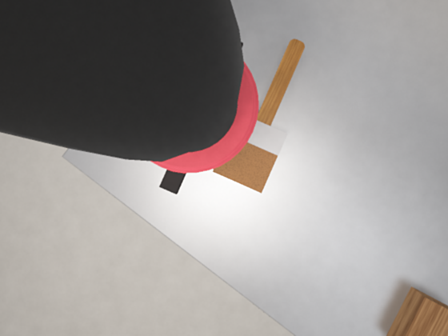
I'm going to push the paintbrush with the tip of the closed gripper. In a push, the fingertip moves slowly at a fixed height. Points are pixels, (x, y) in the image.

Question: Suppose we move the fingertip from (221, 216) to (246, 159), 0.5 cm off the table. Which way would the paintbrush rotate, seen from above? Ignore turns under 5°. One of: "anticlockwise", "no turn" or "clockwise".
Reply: no turn
